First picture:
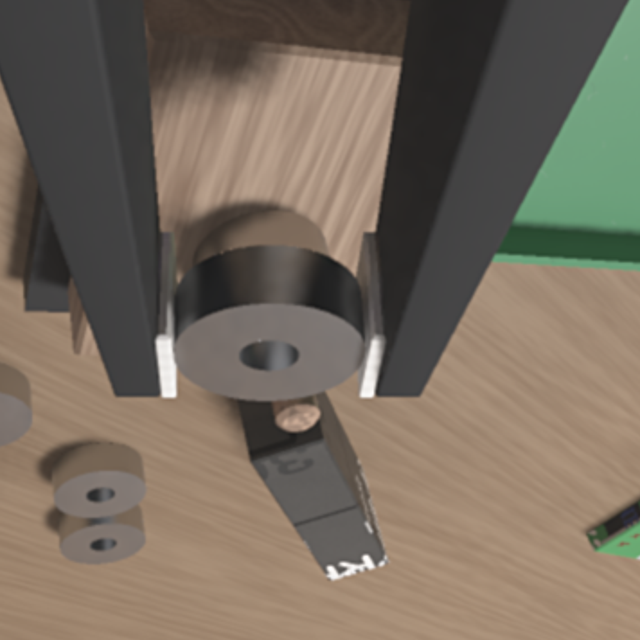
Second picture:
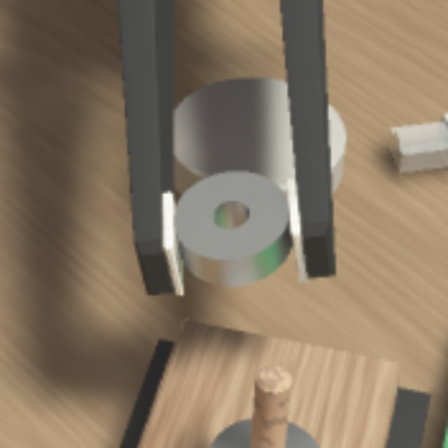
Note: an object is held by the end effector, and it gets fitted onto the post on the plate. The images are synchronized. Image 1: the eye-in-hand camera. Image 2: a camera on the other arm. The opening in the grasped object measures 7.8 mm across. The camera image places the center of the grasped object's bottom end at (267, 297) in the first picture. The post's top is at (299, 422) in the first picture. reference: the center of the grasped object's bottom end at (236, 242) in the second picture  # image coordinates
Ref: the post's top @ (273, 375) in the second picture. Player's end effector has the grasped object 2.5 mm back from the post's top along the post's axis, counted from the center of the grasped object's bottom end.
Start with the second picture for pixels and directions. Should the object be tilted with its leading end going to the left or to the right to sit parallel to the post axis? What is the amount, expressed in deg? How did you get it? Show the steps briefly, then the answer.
Leading end at (236, 242)
10 mm back along its center line: (230, 211)
If it were straight, that would be at (238, 207)
The difference has a component of 7.4 px to the left
At about 4.78 px/mm, that's 7.4 / 4.78 = 1.5 mm
Its back end leans asin(1.5 / 10) = 9° that way, so its leading end points to the right
=> Left, 9°
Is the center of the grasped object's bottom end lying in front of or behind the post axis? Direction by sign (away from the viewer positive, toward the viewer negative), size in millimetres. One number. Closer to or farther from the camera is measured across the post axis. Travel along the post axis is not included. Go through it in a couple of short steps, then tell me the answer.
The second picture: leading end at (236, 242), post at (273, 375)
The first picture: leading end at (267, 297), post at (299, 422)
Let g be the gap along the axis, d the offset away from the second picture's camera, and s the offset to the right in the second picture
s ≈ -9.7 mm
In the second picture it looks 27.7 mm out along the axis: 0.67 g + 0.74 d + 0.02 s = 27.7
In the first picture it looks -16.9 mm out along the axis: 0.85 g - 0.5 d + 0.14 s = -16.9
Solving: g = 2.5 mm, d = 35.4 mm
=> 35.4
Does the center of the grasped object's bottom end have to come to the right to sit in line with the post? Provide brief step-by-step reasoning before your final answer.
Leading end at (236, 242), post at (273, 375)
Gap along the axis ≈ 2.5 mm
Pushed straight on, it lands at (235, 250)
Its miss has a component of 47.2 px to the left
Scale that way ≈ 4.84 px/mm
Offset = 47.2 / 4.84 = 9.8 mm
=> Yes
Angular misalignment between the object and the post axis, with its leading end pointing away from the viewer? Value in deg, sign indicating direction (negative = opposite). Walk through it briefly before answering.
Leading end at (236, 242)
10 mm back along its center line: (230, 211)
If it were straight, that would be at (238, 207)
The difference has a component of 3.7 px toward the viewer
At about 3.21 px/mm, that's 3.7 / 3.21 = 1.2 mm
Its back end leans asin(1.2 / 10) = 7° that way, so its leading end points away from the viewer
=> 7
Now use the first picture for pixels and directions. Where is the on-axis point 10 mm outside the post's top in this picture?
(312, 475)
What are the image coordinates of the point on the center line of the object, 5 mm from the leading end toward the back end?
(268, 330)
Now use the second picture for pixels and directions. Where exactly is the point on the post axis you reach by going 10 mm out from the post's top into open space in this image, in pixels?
(276, 341)
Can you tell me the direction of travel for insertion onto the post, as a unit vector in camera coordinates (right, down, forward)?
[0.00, 0.72, 0.69]
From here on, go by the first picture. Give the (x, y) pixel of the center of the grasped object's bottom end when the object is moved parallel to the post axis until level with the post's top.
(264, 283)
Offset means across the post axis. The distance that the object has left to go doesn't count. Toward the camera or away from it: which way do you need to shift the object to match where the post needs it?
Away
